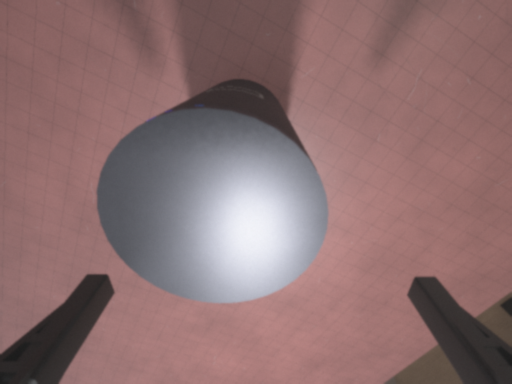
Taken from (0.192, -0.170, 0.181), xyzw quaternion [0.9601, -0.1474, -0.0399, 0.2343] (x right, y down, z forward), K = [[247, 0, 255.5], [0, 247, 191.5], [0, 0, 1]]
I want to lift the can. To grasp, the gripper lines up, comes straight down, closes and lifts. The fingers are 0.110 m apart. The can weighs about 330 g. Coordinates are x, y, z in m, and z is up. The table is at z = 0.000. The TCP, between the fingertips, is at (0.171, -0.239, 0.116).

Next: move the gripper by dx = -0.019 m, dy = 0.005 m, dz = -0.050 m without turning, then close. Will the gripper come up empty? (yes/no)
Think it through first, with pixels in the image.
Open fingertips: (123, 213) and (323, 214)
Their height above the table: 0.066 m
Way in: clear.
The fingers overlap it by 0.056 m from their tips.
They meet a corner or a slope.
That's too steep for friction to hold.
Answer: yes

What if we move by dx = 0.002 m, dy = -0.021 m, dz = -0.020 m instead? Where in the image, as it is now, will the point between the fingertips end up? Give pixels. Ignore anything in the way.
(277, 280)

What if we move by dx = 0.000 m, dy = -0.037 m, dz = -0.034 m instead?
(279, 281)

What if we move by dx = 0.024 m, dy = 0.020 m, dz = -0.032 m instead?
(300, 183)

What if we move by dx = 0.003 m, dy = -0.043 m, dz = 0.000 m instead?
(296, 349)

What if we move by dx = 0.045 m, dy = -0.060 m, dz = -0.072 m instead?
(345, 247)

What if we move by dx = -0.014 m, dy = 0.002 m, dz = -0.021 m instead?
(229, 250)

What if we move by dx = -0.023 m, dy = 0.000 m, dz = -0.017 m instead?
(211, 265)

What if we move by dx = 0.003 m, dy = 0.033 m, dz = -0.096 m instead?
(248, 132)
